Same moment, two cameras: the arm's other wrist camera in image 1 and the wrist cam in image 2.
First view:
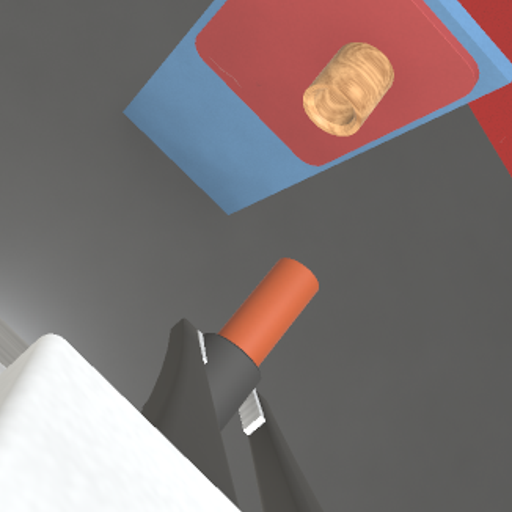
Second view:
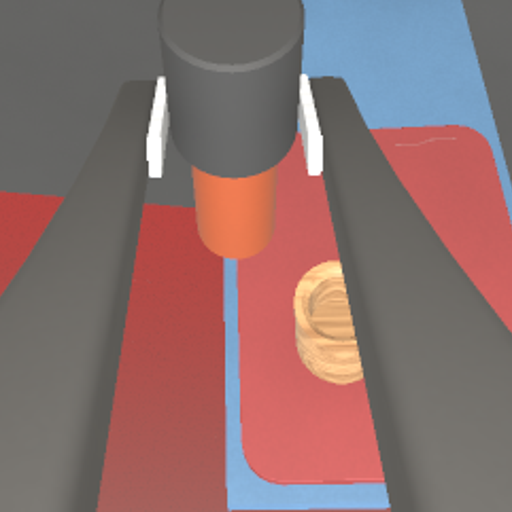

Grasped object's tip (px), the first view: [297, 275]
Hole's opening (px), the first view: [331, 110]
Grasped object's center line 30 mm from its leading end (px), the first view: [214, 378]
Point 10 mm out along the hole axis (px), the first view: [310, 137]
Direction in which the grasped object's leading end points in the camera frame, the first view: [0.63, -0.69, 0.35]
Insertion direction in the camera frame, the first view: [0.60, -0.73, 0.34]
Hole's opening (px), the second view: [340, 303]
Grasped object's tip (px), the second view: [235, 222]
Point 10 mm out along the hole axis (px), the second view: [341, 278]
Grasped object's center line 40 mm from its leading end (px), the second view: [231, 38]
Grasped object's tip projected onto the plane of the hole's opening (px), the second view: [252, 339]
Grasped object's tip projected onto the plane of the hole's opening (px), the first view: [389, 148]
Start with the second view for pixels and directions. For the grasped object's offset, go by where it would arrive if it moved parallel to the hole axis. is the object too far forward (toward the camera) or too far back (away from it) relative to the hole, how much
too far forward, 6.2 mm
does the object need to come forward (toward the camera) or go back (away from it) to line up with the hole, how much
back, 6.2 mm
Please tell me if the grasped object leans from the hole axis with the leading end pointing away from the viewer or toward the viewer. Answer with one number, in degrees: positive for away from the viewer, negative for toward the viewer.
0
